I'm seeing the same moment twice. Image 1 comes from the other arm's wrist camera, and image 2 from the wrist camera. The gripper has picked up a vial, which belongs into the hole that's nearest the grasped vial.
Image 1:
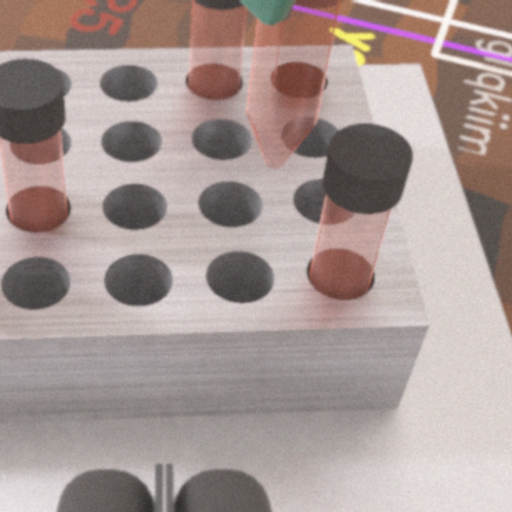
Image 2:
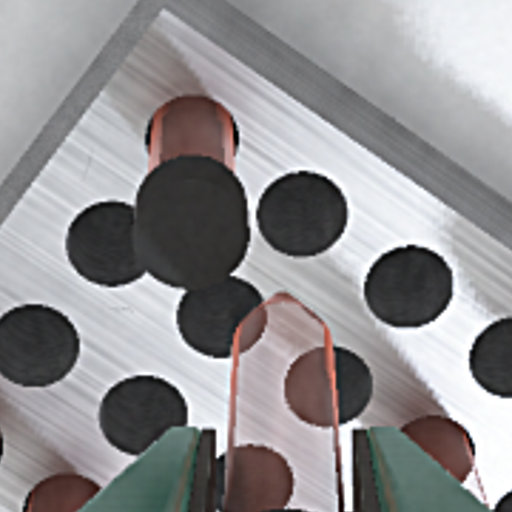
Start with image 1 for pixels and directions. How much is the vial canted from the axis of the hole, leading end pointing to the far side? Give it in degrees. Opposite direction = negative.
-4
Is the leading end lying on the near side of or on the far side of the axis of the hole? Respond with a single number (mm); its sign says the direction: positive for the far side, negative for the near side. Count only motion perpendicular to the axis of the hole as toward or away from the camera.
4
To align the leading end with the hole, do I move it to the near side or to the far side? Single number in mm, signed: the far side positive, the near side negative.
-4
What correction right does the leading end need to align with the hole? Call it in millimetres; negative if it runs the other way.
-4
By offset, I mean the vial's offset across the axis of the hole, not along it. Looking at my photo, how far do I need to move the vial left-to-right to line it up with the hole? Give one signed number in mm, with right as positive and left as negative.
-4 mm
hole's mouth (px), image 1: (240, 276)
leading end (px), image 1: (273, 163)
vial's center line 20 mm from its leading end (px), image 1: (286, 87)
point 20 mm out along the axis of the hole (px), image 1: (247, 220)
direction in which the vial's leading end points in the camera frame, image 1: [-0.04, 0.65, 0.76]
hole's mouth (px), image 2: (302, 214)
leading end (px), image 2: (282, 301)
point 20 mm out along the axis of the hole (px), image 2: (311, 263)
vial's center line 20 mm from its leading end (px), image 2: (282, 371)
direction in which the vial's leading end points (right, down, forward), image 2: [0.01, -0.23, 0.97]
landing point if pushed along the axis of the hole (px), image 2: (271, 211)
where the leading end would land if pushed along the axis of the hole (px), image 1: (259, 267)
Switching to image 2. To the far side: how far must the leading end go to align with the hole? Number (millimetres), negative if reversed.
1
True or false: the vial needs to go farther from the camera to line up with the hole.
True
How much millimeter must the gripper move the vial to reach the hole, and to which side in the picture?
6 mm to the right
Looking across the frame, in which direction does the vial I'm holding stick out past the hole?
To the left.
